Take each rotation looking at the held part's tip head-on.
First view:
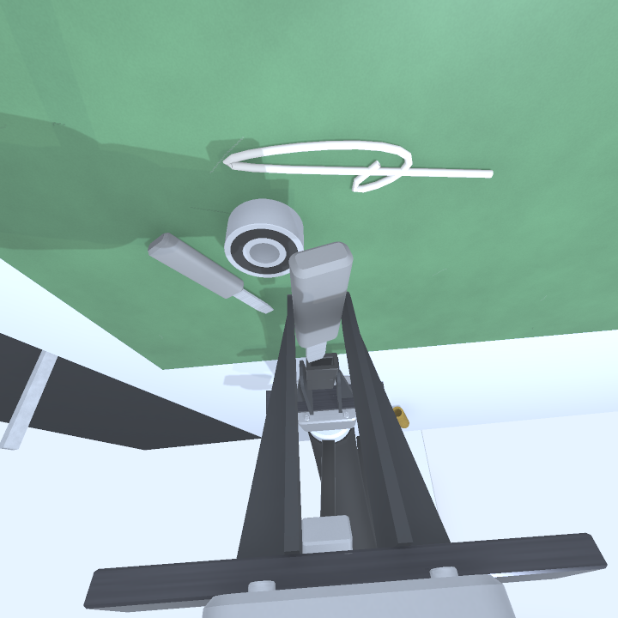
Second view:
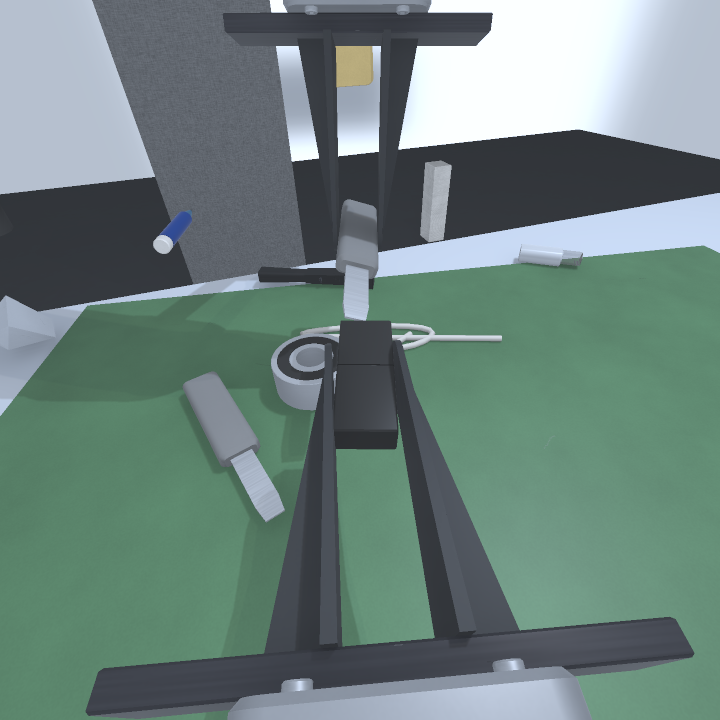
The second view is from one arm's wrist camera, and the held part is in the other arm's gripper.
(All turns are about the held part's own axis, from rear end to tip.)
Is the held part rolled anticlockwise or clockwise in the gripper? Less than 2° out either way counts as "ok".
Clockwise

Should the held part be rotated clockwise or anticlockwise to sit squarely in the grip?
Anticlockwise
